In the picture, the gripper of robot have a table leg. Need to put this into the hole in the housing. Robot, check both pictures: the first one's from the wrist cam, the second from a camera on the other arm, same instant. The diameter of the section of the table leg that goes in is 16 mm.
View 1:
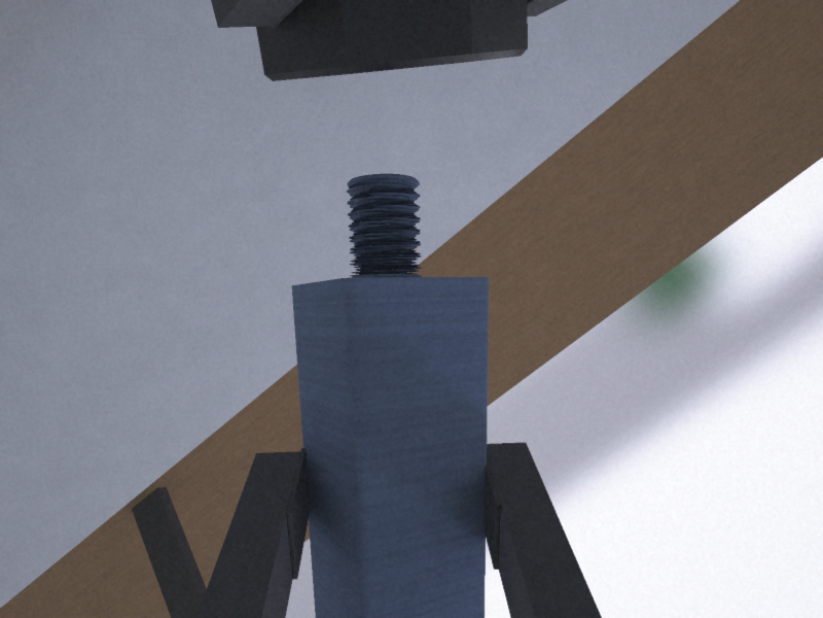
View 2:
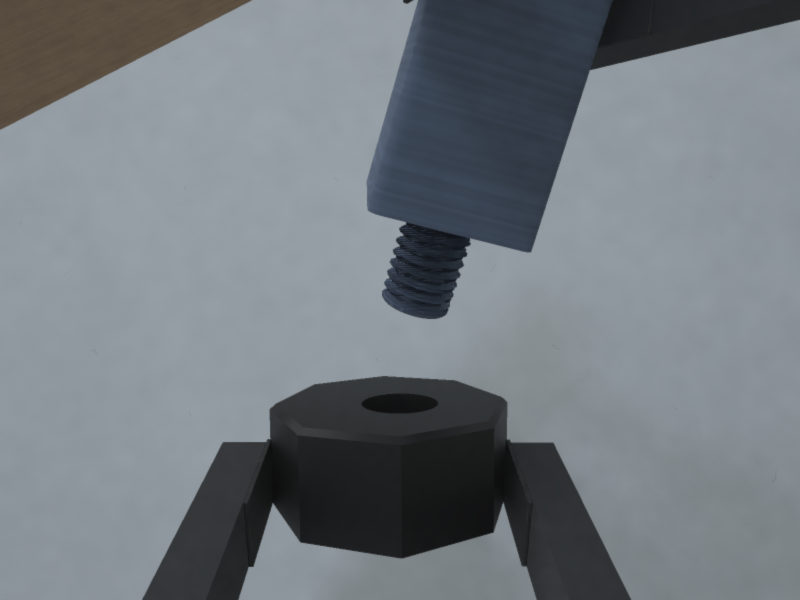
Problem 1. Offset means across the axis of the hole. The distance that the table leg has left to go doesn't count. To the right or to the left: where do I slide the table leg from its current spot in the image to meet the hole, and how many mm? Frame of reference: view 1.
To the right, 4.1 mm
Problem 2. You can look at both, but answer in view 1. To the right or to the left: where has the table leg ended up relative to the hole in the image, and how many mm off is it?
To the left, 4.1 mm
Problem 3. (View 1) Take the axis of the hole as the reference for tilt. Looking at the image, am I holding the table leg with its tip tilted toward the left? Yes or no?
No
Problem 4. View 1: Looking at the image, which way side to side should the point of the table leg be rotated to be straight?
Left
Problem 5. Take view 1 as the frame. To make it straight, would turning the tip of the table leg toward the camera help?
Yes
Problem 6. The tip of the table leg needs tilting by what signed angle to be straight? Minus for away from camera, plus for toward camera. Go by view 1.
+22°
